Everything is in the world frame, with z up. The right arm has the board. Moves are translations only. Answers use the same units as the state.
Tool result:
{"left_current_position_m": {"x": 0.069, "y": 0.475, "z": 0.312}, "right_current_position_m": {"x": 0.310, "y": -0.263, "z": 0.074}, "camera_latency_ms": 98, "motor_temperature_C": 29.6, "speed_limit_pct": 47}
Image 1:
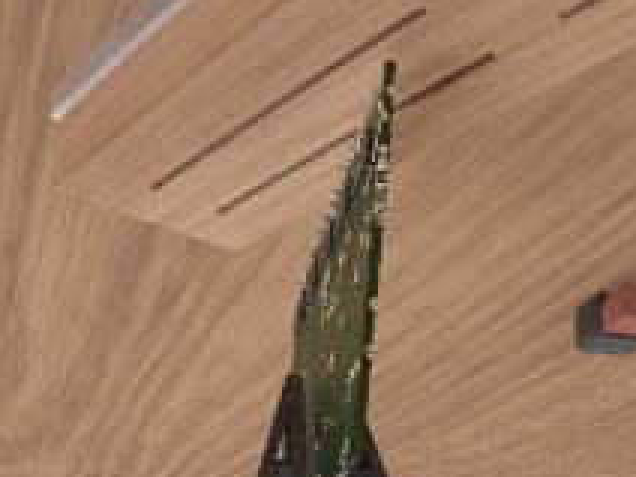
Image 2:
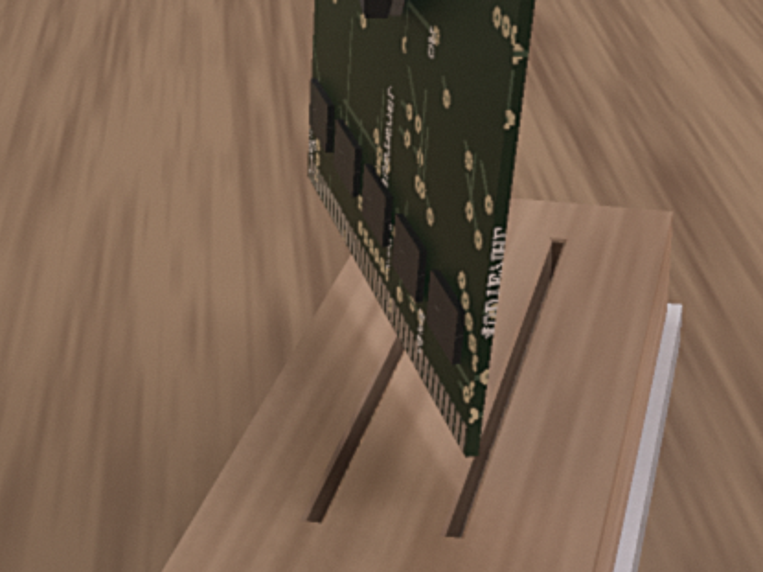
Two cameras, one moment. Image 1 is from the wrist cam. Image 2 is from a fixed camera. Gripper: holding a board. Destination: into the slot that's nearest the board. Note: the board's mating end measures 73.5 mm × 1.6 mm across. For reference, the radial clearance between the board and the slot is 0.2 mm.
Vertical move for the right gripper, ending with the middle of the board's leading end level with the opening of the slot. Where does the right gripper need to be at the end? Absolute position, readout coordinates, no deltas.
{"x": 0.310, "y": -0.263, "z": 0.066}
